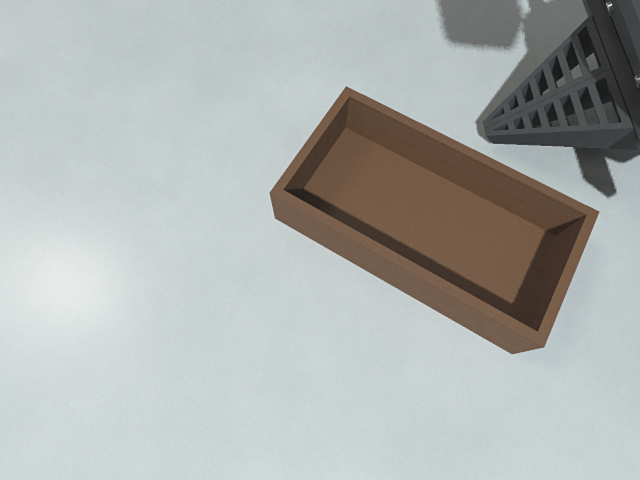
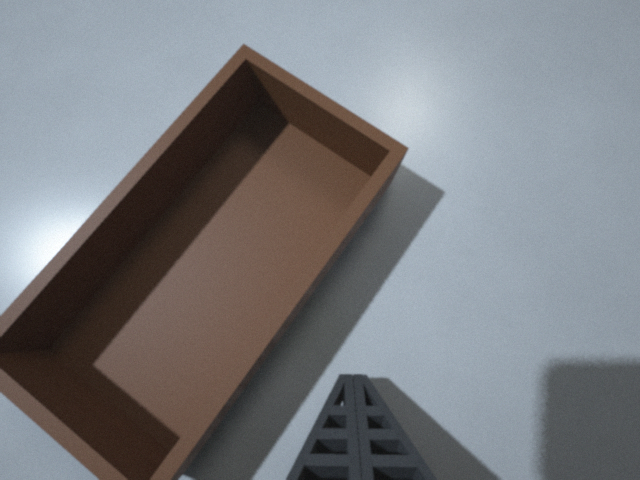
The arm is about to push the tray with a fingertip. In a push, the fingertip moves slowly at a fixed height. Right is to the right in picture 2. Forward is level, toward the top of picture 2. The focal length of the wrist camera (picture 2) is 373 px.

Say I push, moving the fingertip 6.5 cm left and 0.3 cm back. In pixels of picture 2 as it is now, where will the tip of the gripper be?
[135, 394]

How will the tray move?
It slides, and turns clockwise by about 25° (seen from above).
